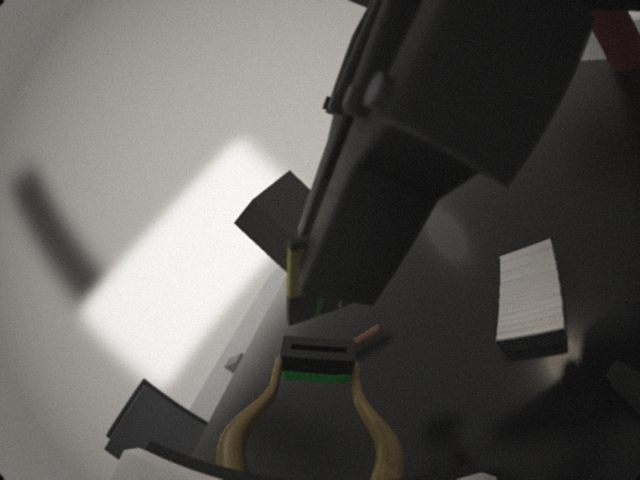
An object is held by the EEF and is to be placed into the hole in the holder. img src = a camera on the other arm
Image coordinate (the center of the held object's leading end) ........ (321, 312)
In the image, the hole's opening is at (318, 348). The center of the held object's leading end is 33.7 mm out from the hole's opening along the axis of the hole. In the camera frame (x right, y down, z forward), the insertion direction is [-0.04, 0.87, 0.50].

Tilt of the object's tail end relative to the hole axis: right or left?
right
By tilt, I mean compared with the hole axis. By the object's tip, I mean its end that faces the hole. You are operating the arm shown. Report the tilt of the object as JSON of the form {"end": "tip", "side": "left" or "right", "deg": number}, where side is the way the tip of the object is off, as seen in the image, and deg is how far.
{"end": "tip", "side": "left", "deg": 4}
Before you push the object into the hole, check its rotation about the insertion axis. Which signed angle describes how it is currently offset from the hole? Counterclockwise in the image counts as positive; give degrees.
+31°
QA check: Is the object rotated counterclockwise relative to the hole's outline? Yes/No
Yes
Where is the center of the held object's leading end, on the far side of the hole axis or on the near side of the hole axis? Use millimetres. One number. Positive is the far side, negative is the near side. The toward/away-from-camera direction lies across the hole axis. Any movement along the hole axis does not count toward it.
-9
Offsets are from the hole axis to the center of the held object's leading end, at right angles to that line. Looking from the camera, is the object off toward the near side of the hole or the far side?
Near side
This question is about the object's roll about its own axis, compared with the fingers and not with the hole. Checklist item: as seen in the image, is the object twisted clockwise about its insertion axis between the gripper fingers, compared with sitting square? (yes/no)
No
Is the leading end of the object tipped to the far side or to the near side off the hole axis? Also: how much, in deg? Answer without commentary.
far side, 5 degrees
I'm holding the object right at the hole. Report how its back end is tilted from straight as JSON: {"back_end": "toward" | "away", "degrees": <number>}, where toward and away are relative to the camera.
{"back_end": "toward", "degrees": 5}
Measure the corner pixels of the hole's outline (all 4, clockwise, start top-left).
(291, 343), (346, 347), (346, 352), (290, 348)
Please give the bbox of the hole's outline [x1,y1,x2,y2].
[290, 343, 346, 352]
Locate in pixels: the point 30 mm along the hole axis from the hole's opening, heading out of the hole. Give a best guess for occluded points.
(321, 301)
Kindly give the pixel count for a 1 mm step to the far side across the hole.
1.8
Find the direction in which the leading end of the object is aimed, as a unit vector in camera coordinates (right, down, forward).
[-0.10, 0.81, 0.57]
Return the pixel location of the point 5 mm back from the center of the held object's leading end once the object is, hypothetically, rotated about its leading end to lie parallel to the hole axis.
(322, 302)
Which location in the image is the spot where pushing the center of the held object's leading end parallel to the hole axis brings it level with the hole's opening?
(317, 364)
